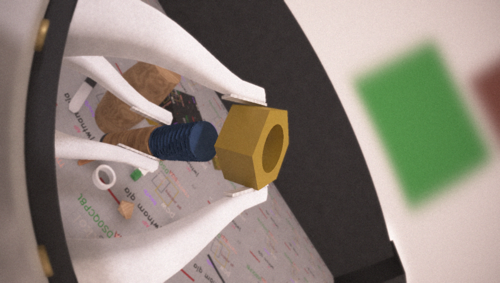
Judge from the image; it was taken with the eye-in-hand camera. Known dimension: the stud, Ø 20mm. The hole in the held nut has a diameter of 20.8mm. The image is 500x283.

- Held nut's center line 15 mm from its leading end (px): [269, 147]
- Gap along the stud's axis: 14.4 mm
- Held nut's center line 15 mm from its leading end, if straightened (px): [268, 139]
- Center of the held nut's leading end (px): [239, 140]
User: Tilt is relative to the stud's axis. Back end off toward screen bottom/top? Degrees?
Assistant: Toward screen bottom, 14°
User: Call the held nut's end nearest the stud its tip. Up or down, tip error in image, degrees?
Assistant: Up 14°
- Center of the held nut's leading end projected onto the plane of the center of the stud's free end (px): [215, 141]
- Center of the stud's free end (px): [206, 141]
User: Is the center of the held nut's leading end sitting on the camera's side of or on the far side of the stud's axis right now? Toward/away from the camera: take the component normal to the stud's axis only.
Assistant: Far side
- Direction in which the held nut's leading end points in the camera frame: [-0.86, -0.21, 0.46]
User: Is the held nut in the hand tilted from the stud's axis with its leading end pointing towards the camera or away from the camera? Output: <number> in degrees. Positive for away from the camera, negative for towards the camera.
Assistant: -5
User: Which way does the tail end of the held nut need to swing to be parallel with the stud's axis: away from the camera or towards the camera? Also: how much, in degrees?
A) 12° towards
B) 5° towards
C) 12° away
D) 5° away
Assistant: B
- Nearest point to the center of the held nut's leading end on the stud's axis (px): [229, 140]
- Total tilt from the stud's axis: 15°
